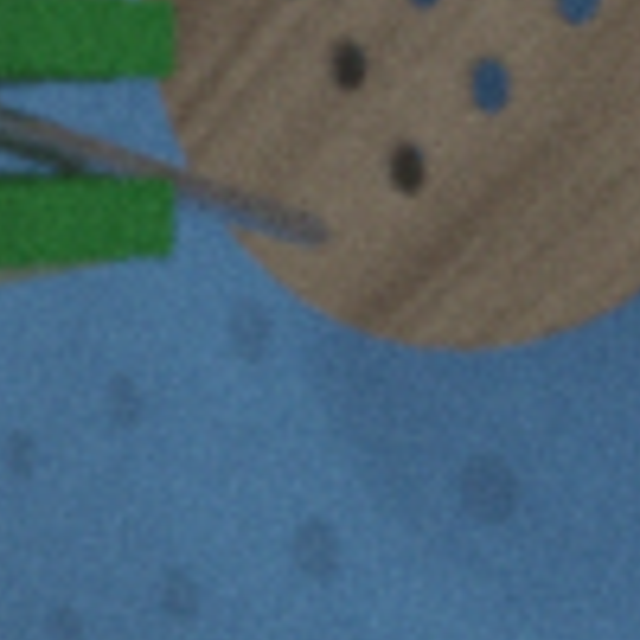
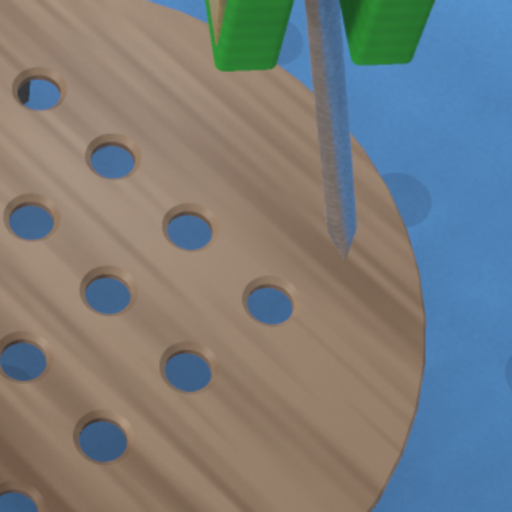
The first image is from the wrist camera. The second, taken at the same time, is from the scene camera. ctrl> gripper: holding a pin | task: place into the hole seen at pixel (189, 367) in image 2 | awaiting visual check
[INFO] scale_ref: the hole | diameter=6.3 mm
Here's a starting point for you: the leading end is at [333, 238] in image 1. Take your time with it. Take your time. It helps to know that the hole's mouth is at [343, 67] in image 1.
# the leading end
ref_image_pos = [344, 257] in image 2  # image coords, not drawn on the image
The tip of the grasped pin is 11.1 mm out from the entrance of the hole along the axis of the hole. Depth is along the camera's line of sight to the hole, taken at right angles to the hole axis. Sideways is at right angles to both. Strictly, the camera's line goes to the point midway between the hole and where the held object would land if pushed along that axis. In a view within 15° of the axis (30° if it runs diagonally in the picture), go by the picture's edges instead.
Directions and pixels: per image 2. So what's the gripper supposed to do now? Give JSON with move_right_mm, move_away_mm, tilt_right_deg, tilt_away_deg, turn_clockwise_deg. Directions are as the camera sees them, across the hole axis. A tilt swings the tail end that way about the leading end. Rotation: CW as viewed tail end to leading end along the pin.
{"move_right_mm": -14.4, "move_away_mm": -16.1, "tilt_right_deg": 17, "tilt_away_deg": -8, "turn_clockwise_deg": 0}
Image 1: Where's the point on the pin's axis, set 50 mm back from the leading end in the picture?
[50, 145]
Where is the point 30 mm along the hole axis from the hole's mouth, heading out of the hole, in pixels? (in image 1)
[152, 60]
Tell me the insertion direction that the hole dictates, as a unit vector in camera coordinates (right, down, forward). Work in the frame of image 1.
[0.81, 0.00, 0.58]
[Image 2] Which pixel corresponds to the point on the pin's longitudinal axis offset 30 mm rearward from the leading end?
[328, 77]
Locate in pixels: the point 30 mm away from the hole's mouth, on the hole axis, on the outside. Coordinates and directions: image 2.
[221, 246]
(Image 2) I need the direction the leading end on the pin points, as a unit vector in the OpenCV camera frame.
[0.23, 0.64, 0.74]
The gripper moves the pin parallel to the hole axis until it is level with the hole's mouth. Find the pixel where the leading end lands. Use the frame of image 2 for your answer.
[327, 301]
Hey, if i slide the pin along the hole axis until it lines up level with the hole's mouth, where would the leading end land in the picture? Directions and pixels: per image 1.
[398, 233]
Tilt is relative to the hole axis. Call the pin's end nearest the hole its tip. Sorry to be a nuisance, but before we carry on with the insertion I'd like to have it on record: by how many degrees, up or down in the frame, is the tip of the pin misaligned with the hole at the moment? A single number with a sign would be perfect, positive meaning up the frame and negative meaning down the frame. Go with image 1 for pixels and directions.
-12°
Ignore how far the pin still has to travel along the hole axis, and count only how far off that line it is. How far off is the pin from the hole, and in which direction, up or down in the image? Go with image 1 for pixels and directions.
20 mm down
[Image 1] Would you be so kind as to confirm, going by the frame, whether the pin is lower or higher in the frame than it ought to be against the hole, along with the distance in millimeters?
Lower, 20 mm
